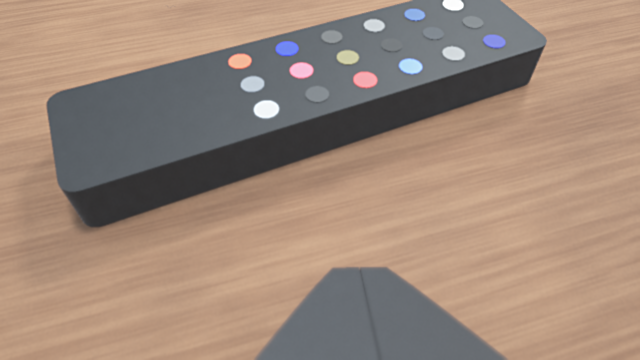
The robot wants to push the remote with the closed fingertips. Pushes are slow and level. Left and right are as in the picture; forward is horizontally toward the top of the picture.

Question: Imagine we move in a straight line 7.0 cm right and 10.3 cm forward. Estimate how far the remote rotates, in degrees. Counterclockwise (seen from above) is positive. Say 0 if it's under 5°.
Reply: 9

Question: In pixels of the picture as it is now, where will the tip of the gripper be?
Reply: (538, 30)

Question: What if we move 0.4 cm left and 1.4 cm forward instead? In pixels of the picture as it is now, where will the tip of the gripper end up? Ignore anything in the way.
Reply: (337, 240)
